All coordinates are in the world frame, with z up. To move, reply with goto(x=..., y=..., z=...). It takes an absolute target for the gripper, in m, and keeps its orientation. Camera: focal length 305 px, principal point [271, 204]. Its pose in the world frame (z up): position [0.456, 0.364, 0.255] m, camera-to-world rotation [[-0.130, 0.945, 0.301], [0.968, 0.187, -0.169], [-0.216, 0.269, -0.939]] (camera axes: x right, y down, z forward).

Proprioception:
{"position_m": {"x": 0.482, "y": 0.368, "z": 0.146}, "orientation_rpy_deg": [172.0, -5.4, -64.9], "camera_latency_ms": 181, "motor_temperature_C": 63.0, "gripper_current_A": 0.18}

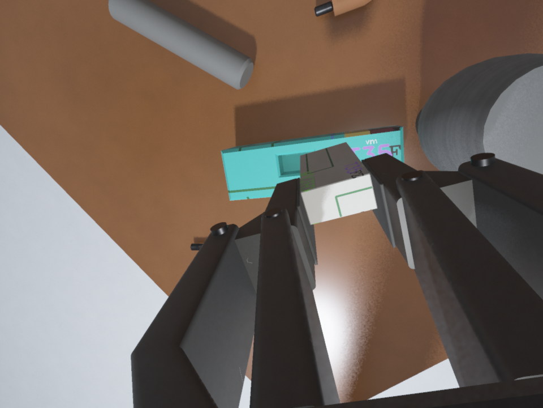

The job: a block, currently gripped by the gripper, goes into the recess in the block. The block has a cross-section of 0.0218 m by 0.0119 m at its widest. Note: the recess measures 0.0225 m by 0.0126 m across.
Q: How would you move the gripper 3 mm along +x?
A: goto(x=0.485, y=0.368, z=0.146)
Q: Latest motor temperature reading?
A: 63.0 C
